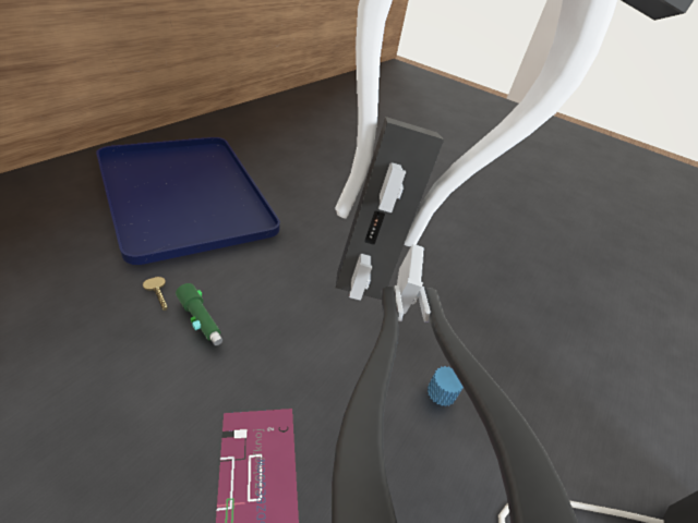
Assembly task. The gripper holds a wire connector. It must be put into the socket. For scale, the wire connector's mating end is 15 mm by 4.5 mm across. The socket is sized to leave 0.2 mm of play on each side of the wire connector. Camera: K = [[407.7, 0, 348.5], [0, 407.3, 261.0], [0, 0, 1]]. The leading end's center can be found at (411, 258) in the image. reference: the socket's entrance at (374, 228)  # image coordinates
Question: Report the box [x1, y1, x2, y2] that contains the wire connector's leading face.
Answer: [399, 243, 424, 272]

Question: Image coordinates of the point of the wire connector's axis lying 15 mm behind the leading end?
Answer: (407, 287)

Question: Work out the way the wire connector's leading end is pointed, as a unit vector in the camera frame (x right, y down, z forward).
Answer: [0.18, -0.70, 0.69]

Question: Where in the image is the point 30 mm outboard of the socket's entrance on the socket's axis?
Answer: (376, 259)

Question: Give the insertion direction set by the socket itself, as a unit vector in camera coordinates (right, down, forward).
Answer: [0.03, -0.45, 0.89]

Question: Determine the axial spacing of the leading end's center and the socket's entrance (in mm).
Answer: 22

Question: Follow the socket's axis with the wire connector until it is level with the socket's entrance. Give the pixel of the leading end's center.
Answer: (405, 236)

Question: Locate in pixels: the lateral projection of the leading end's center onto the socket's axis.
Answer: (376, 249)

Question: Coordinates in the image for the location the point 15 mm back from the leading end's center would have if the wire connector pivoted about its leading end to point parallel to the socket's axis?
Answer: (415, 277)

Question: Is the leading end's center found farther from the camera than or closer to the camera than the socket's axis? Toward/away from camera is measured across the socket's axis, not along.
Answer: Farther

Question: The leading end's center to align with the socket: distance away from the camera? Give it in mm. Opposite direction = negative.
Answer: -6

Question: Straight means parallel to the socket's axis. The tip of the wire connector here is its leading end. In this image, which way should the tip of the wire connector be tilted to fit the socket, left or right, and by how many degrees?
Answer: Left, 12 degrees

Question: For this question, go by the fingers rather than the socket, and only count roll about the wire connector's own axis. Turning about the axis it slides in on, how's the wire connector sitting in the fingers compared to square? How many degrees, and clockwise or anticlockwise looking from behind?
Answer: 14 degrees clockwise

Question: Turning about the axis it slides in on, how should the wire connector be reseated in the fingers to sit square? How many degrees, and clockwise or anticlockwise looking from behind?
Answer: 14 degrees anticlockwise

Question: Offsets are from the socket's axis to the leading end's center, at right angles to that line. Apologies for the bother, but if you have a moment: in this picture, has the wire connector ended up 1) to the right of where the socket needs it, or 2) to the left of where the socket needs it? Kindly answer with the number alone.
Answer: 1

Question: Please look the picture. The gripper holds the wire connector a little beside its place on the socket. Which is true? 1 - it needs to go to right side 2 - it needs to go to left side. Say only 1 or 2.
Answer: 2

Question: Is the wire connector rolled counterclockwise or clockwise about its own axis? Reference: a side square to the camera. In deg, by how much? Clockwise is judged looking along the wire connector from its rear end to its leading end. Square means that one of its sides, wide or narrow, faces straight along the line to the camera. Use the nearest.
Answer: 16° clockwise

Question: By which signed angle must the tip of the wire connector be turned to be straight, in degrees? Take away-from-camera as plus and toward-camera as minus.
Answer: +17°

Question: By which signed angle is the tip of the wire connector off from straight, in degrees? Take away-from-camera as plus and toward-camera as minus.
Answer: -17°
